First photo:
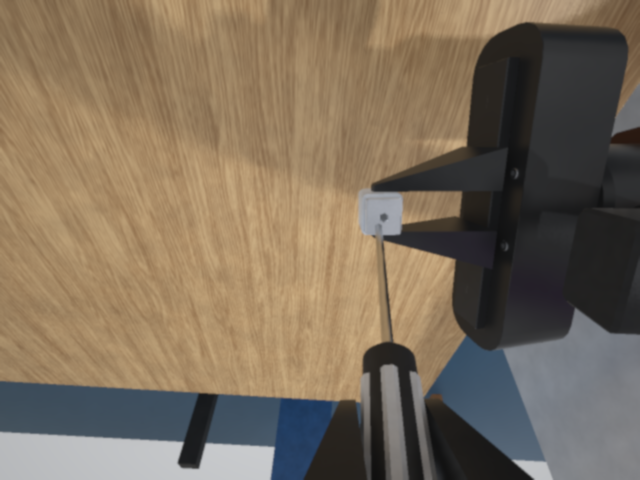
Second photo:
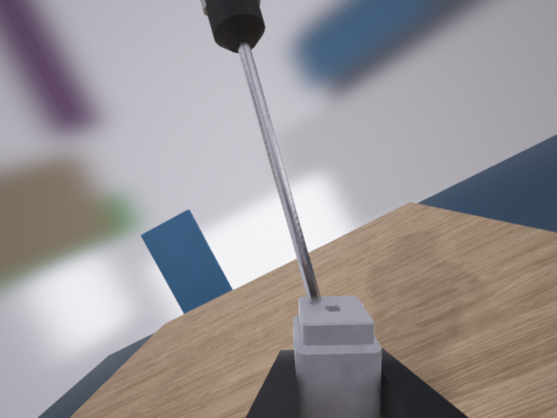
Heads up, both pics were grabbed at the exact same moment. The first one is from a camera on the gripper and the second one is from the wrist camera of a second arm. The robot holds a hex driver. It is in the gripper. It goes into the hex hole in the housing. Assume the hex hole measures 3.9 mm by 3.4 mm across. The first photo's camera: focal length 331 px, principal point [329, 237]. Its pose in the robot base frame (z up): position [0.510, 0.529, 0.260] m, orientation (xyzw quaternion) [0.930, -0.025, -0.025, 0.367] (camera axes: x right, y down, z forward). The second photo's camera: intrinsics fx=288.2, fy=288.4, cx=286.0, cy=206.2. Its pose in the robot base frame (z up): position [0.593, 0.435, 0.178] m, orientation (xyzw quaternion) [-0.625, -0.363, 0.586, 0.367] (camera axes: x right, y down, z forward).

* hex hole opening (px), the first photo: [383, 217]
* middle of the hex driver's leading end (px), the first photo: [378, 226]
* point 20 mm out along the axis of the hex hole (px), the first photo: [392, 229]
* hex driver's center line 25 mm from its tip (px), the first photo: [380, 259]
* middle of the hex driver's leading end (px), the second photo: [315, 302]
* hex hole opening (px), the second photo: [332, 307]
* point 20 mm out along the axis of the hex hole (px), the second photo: [332, 226]
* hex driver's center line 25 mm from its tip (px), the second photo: [288, 205]
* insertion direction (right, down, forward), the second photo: [0.01, 1.00, 0.08]
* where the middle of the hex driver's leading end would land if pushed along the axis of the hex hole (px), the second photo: [315, 304]
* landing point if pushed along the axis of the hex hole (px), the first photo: [378, 226]
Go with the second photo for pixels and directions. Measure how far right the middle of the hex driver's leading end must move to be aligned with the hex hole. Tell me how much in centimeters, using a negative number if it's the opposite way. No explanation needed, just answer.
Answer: 0.4
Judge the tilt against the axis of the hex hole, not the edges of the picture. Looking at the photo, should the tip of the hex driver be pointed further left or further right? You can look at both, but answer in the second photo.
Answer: It should be pointed further left.
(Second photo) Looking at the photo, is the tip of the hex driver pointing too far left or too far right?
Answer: It's pointing too far right.
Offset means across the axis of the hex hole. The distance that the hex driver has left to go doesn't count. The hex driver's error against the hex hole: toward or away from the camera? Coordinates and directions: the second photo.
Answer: Away
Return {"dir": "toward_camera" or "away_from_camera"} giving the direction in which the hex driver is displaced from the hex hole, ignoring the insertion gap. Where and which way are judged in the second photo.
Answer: {"dir": "away_from_camera"}
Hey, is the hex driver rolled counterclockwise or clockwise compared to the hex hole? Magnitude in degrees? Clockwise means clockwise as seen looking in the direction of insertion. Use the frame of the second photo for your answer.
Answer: Unclear from this view: probably between 18.0° clockwise and 14.0° counterclockwise. I'd look again from closer, or from another side.
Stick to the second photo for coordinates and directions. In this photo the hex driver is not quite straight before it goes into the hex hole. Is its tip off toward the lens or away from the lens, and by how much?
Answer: Toward the lens, 3.3°
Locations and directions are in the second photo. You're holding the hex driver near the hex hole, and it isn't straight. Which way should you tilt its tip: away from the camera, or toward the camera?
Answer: away
